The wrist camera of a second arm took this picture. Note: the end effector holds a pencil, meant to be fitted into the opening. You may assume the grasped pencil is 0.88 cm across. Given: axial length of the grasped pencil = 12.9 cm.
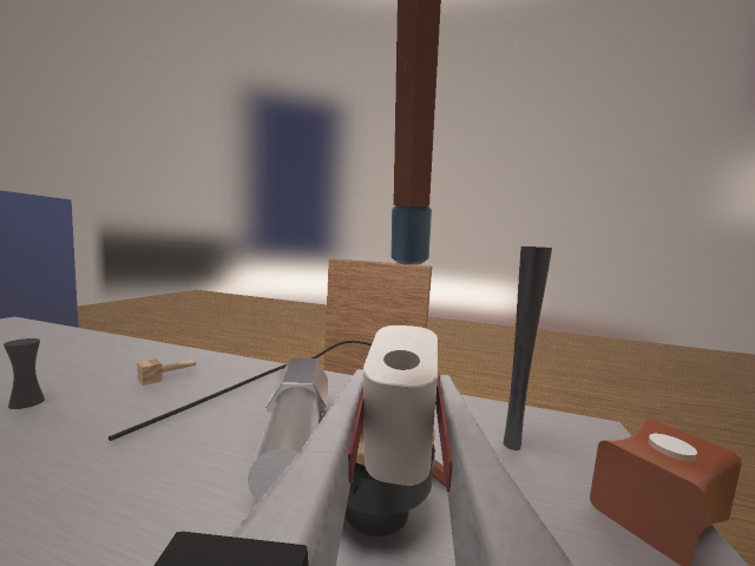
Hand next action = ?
Shift the pencil 0.12 cm left and 0.36 cm away from the camera. Then push it straight in.
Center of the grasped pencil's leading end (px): (409, 261)
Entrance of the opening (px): (401, 359)
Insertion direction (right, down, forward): [0.00, 0.94, 0.34]
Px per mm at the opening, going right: 3.6
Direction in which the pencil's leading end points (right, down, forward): [0.00, 0.94, 0.34]
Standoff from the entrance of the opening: 2.90 cm
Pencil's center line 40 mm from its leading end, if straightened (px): (417, 60)
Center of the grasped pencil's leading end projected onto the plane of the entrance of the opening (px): (405, 367)
